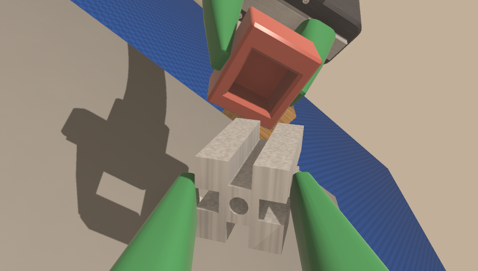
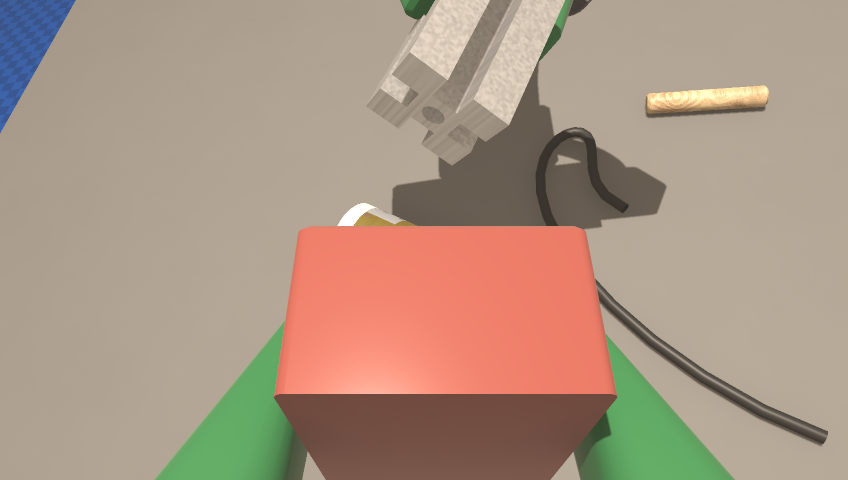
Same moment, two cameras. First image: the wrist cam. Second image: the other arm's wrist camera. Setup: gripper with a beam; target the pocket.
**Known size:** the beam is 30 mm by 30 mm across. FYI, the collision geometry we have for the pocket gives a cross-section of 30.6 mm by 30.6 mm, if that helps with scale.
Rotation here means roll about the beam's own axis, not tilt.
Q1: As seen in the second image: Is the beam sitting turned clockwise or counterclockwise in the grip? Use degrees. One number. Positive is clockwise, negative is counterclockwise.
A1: -3
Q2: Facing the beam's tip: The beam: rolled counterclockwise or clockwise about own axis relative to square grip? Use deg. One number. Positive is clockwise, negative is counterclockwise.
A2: -3
